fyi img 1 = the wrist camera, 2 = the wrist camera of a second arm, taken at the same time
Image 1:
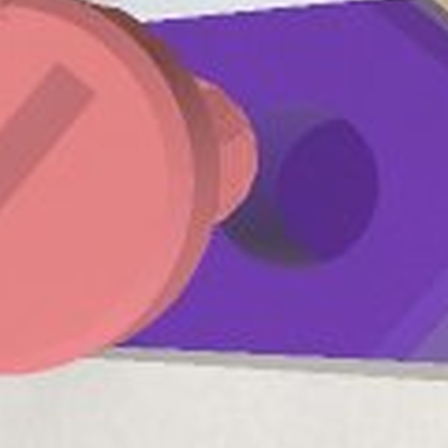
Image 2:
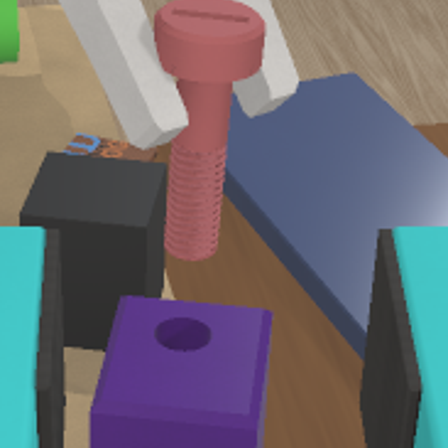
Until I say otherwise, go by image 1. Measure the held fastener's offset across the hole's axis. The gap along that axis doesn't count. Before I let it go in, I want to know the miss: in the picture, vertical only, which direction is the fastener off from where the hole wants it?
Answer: Up
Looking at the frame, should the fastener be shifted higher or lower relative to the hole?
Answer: Lower
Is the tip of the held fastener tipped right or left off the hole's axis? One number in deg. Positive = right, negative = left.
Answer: 0
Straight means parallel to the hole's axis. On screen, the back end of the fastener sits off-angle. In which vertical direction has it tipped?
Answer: Down
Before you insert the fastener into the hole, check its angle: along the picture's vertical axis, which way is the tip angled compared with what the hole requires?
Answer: Up
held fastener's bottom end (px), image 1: (176, 155)
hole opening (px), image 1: (293, 186)
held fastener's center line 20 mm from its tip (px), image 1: (106, 165)
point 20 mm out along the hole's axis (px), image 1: (239, 181)
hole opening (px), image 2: (183, 334)
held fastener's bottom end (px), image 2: (190, 247)
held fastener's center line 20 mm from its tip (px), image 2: (198, 150)
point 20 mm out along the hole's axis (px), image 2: (186, 246)
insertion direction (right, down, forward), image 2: [-0.01, 0.84, 0.54]
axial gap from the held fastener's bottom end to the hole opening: 22.0 mm
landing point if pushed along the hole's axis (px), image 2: (186, 345)
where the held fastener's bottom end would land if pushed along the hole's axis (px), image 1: (241, 163)
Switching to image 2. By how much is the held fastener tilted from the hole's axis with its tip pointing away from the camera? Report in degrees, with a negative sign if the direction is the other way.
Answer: -2
